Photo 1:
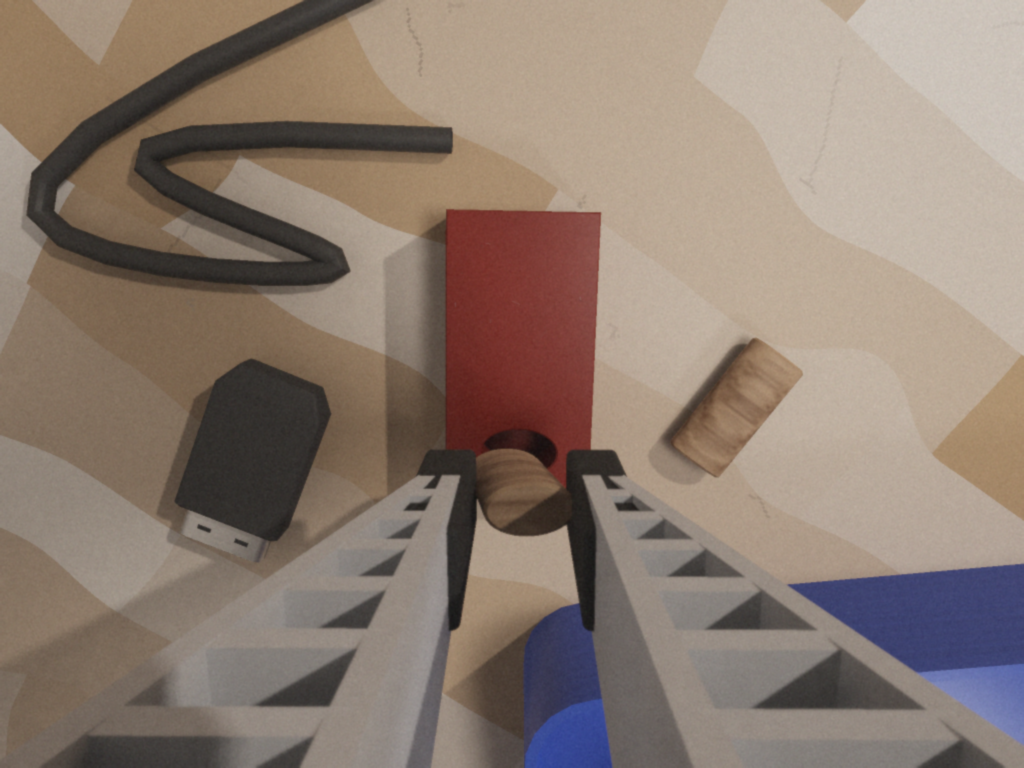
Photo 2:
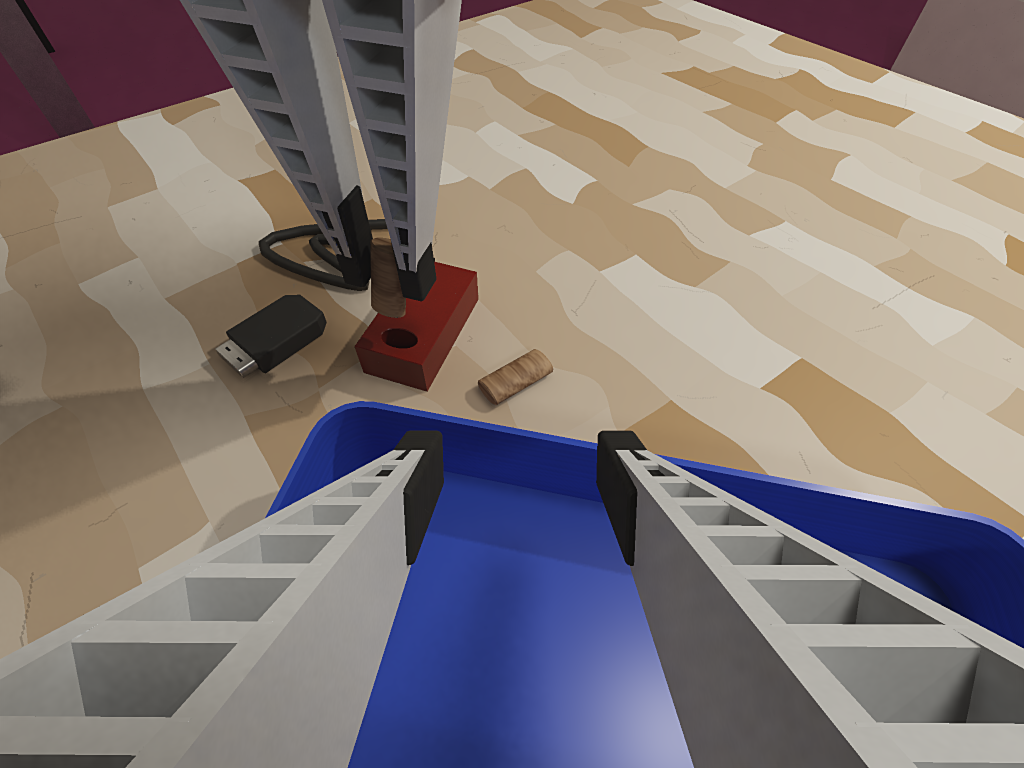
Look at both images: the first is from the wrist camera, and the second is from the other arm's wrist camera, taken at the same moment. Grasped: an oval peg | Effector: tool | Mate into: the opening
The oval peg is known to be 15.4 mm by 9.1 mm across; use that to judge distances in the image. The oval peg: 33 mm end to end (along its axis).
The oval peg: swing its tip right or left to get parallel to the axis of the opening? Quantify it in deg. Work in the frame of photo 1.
Right, 8.3 deg
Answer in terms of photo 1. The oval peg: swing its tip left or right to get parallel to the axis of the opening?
Right
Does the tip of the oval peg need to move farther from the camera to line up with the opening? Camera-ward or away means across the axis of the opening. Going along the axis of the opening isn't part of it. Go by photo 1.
Yes
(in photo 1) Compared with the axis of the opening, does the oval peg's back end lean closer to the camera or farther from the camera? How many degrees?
Closer, 7.4 deg
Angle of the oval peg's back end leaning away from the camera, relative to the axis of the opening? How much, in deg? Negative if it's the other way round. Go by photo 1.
-7.4
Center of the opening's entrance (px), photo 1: (518, 453)
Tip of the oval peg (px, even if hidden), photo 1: (504, 470)
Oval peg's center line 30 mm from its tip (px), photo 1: (527, 505)
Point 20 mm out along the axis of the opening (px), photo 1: (518, 482)
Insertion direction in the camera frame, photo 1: [0.01, -0.20, 0.98]
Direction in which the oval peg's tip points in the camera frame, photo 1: [-0.14, -0.08, 0.99]
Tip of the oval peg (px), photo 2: (388, 310)
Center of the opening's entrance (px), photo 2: (399, 338)
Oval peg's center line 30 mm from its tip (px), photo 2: (389, 252)
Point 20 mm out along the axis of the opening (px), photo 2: (391, 306)
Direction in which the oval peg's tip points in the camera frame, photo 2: [-0.19, 0.65, 0.74]
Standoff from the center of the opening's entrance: 15.7 mm
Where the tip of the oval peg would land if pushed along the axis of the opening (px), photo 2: (394, 334)
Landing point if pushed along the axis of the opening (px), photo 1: (506, 448)
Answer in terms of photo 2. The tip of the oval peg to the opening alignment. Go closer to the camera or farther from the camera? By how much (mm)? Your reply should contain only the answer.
Closer, 2.6 mm
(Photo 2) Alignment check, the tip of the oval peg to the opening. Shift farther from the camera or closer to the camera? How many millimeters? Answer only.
Closer, 2.6 mm
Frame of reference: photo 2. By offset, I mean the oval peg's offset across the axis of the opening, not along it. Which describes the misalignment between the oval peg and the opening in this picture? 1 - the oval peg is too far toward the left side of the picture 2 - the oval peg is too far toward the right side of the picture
1
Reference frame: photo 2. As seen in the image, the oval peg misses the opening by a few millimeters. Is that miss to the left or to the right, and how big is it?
To the left, 1.7 mm
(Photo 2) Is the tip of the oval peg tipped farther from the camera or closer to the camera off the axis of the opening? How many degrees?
Closer, 0.7 deg
